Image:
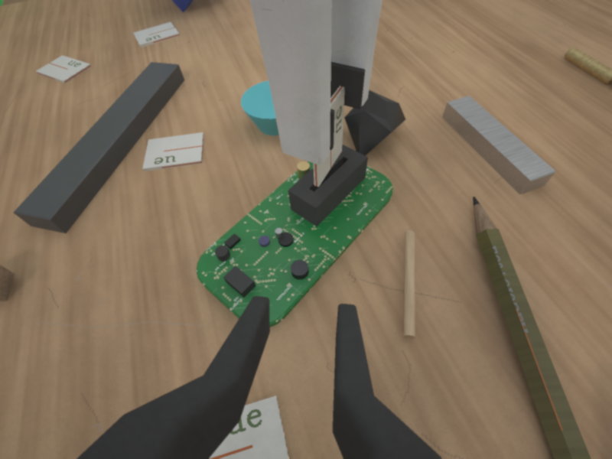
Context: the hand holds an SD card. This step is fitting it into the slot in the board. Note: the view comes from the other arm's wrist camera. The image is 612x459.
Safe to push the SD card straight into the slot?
Not yet. Twist the SD card 13 degrees clockwise, as seen from its tail end. Then push it straight in.
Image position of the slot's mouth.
[329, 173]
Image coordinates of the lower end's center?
[328, 167]
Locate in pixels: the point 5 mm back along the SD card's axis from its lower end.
[328, 159]
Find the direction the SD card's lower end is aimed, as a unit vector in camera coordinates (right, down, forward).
[0.06, 0.57, 0.82]
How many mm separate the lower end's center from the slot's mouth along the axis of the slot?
3 mm
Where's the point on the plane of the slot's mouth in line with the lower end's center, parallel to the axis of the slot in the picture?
[328, 173]
